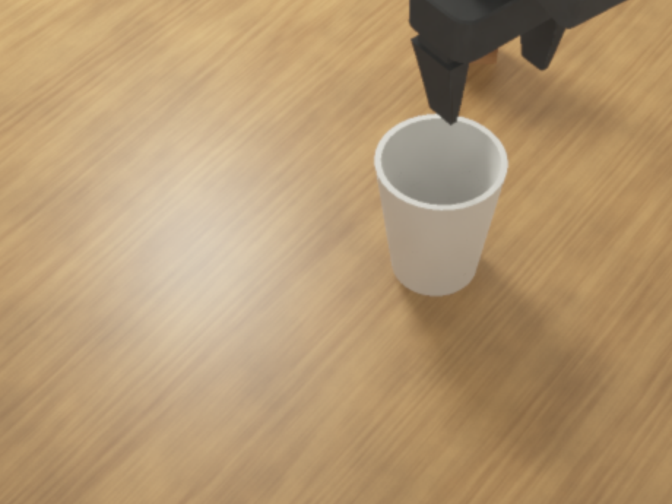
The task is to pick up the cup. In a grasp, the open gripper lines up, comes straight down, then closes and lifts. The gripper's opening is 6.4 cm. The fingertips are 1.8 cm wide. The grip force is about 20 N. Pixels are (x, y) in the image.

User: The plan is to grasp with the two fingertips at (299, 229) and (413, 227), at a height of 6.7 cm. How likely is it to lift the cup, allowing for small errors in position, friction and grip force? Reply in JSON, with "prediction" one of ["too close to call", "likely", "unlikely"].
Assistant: {"prediction": "unlikely"}
